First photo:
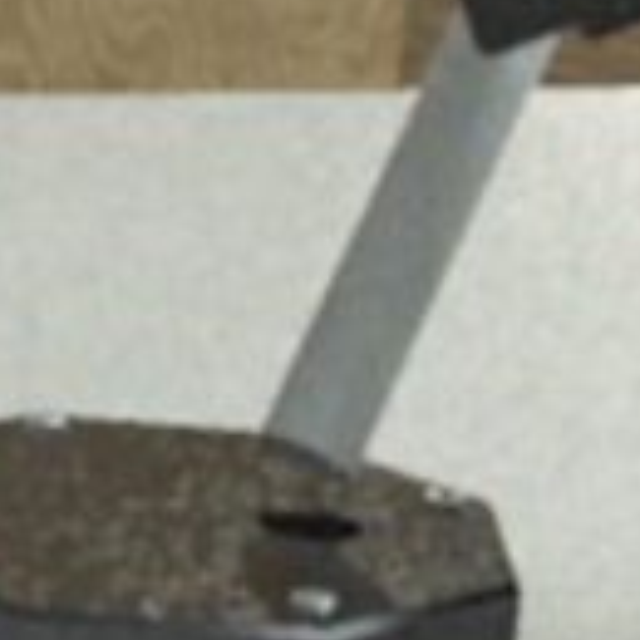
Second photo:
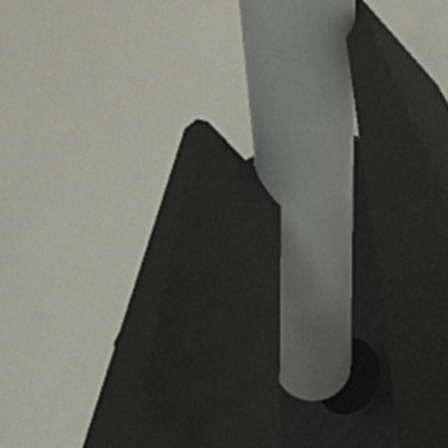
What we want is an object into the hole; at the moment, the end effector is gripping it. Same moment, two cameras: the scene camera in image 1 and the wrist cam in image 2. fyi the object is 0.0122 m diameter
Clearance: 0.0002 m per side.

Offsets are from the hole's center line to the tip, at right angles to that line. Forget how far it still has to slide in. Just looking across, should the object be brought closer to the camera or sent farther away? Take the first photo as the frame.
farther away

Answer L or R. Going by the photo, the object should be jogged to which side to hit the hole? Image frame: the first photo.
R

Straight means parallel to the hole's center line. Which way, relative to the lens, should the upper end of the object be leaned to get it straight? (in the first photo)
Toward the lens

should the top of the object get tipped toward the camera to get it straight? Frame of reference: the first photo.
yes

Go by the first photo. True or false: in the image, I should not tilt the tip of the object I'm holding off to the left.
True
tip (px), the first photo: [304, 459]
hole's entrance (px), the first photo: [310, 525]
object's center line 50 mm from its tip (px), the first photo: [481, 78]
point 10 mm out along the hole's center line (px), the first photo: [320, 439]
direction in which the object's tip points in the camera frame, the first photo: [-0.38, 0.85, -0.36]
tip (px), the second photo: [312, 364]
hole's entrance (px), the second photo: [346, 375]
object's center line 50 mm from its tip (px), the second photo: [304, 179]
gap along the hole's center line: 8 mm
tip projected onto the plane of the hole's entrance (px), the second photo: [338, 374]
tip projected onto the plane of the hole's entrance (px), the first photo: [296, 525]
